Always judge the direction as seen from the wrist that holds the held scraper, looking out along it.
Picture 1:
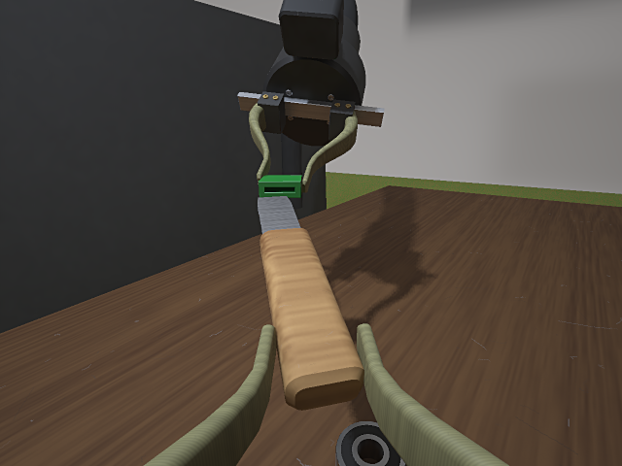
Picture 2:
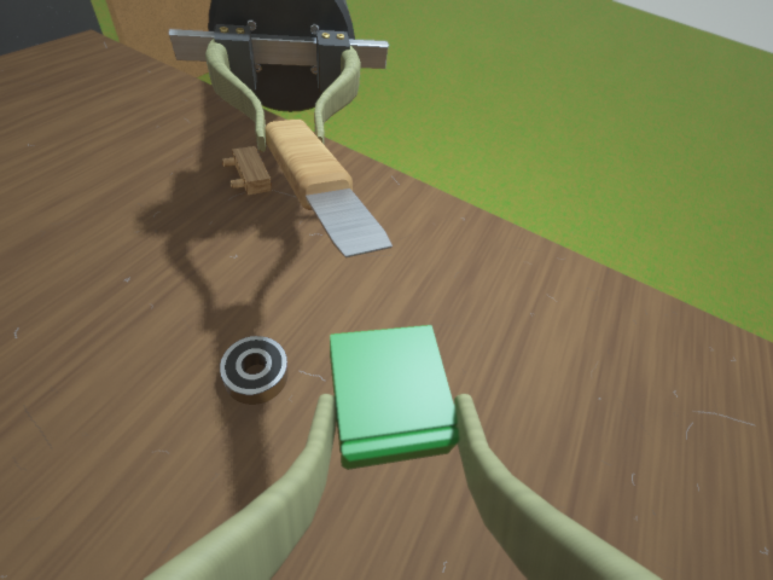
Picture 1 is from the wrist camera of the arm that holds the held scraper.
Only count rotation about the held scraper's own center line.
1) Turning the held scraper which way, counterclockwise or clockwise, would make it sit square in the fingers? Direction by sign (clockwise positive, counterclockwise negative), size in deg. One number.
-2.8
